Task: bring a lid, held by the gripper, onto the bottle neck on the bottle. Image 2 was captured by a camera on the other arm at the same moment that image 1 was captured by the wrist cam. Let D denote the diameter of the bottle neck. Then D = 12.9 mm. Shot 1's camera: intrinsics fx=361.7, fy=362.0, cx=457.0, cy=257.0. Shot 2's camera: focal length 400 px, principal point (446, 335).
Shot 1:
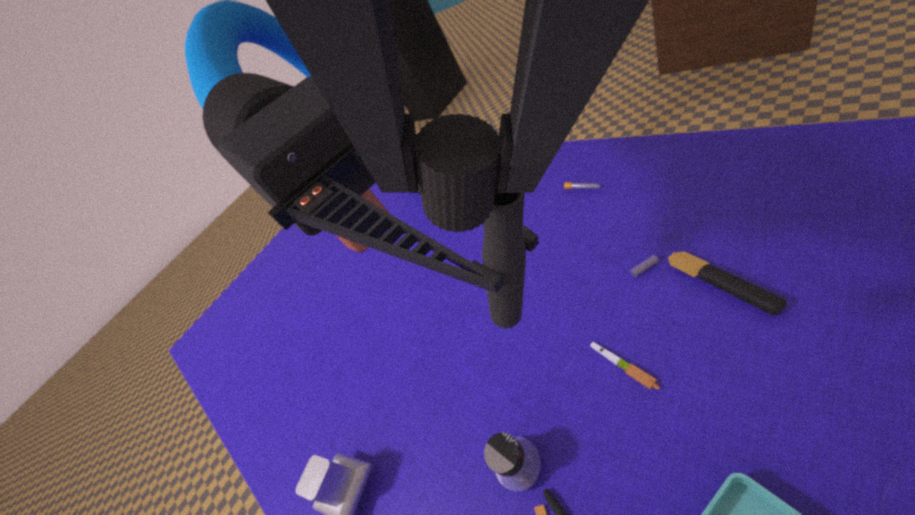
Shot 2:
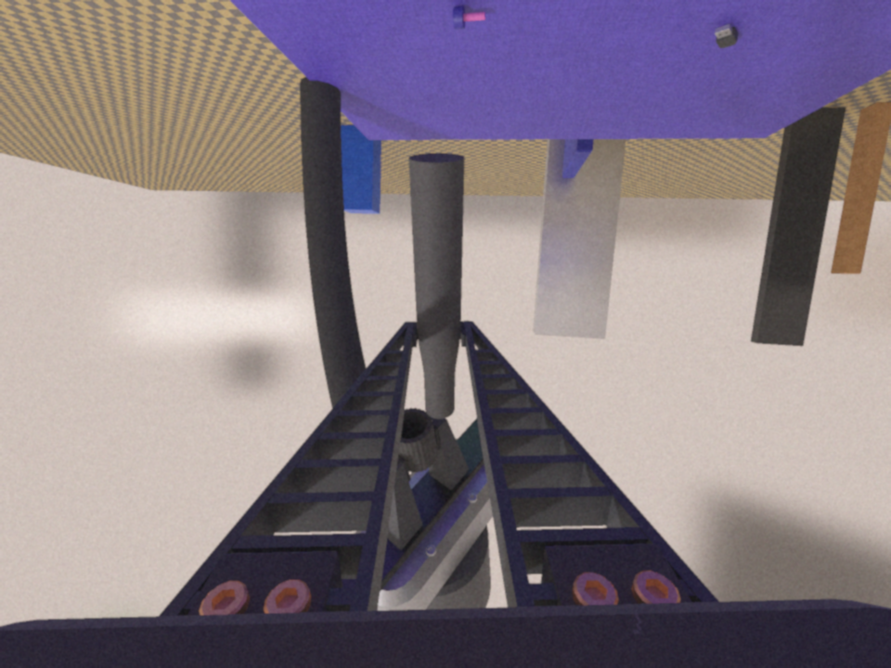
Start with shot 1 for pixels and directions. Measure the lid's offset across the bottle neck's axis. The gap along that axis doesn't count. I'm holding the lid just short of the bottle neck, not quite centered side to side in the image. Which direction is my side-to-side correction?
Rightward.
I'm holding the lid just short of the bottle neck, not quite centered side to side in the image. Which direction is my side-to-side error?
Leftward.
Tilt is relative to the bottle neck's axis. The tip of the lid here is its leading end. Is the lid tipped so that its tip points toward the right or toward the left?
Its tip points toward the left.
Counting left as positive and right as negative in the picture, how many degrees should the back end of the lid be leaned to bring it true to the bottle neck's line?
7.3°
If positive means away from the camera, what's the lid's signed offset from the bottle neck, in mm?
-6 mm
